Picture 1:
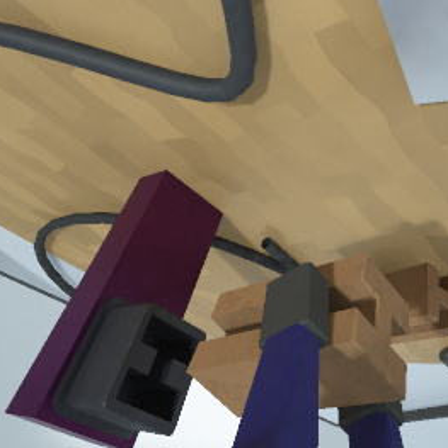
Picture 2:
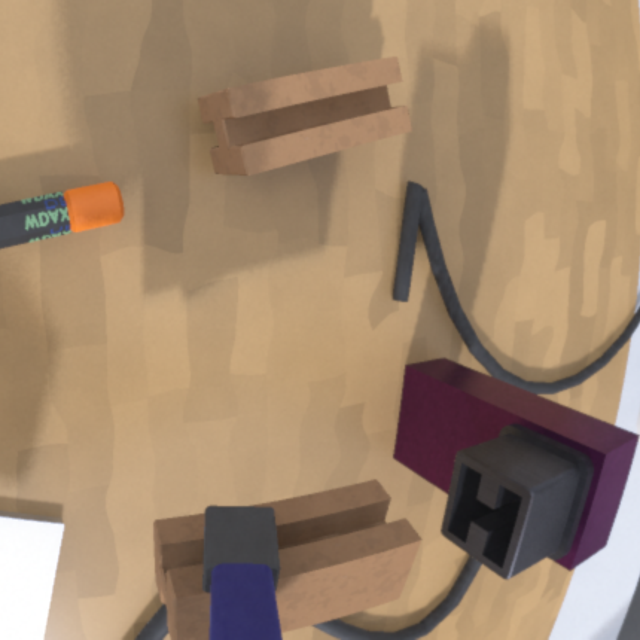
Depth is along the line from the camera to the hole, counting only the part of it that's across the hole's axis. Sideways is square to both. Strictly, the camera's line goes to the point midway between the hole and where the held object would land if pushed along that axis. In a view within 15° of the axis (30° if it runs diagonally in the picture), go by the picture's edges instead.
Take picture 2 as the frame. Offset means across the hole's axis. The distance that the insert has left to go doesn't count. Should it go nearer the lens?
Yes
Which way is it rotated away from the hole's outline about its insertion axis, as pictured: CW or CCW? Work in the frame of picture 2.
CW
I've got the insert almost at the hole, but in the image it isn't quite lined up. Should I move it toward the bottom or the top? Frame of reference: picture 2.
bottom
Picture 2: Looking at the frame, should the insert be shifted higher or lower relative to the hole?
Lower
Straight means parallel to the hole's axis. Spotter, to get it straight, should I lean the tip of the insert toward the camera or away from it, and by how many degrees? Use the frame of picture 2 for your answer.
Away from the camera, 7°
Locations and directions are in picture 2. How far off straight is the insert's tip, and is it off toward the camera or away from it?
7°, toward the camera
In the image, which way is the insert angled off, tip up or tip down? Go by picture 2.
Tip down
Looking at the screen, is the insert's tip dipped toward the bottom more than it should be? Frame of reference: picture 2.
Yes
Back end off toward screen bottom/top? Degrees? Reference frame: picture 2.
Toward screen top, 3°
